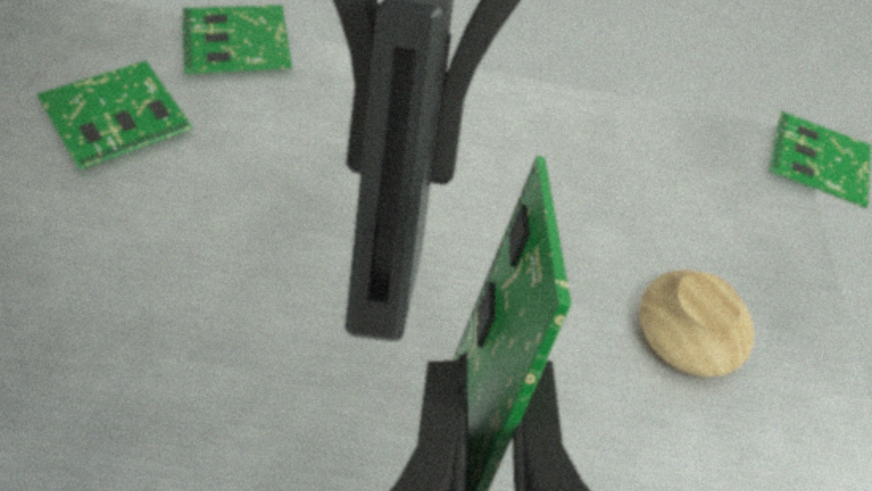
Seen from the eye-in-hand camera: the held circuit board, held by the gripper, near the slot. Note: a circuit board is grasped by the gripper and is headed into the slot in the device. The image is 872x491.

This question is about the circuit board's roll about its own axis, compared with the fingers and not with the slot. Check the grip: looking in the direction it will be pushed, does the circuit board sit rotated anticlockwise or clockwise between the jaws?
It sits rotated clockwise between the jaws.
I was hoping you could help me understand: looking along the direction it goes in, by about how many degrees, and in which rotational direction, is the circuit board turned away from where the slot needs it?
13° clockwise
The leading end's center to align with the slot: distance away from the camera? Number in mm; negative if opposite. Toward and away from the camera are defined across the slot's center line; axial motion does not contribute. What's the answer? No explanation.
-10.1
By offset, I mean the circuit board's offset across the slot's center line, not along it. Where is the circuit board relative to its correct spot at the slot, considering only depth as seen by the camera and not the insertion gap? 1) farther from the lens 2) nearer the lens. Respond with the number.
1
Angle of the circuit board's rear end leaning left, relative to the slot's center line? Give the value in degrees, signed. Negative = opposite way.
-1
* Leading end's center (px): [491, 275]
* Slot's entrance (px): [390, 180]
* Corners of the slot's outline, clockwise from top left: [394, 46], [416, 49], [387, 303], [366, 300]
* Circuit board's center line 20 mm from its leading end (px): [491, 339]
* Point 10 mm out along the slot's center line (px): [382, 202]
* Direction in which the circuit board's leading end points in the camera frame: [-0.02, -0.27, 0.96]
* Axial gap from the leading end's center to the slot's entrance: 9.5 mm
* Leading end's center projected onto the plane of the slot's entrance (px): [492, 250]
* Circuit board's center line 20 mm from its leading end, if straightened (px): [489, 339]
